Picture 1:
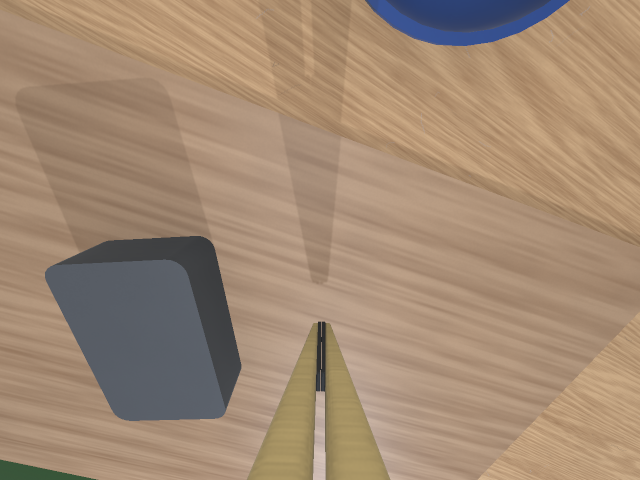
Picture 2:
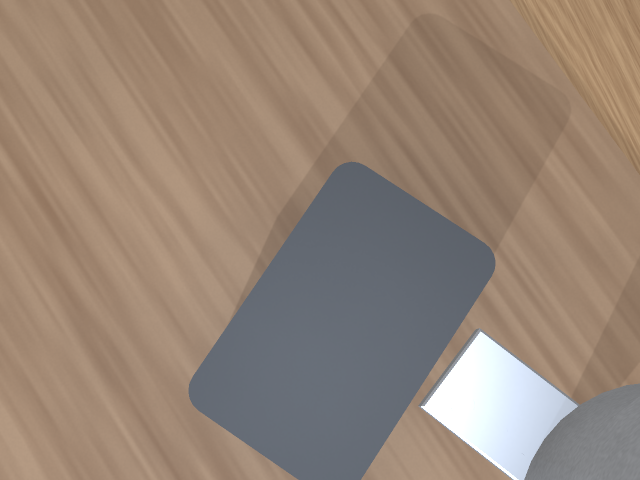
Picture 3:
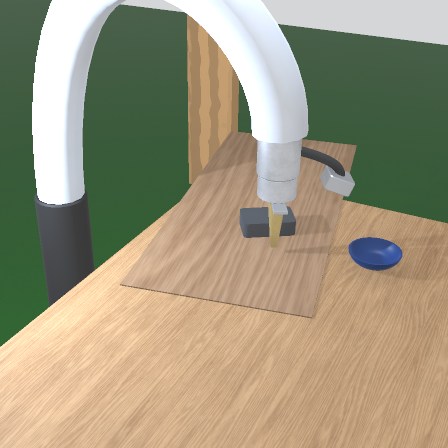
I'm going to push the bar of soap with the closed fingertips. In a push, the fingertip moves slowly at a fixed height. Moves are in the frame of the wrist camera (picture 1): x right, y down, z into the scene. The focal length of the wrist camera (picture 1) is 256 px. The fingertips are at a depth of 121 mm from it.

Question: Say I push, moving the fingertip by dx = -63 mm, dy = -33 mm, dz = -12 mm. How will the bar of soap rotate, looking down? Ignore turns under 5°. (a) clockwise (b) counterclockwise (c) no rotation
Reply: b

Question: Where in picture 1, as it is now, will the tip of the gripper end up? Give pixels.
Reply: (174, 261)

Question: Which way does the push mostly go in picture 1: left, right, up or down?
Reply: left

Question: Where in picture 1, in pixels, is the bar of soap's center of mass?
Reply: (162, 331)
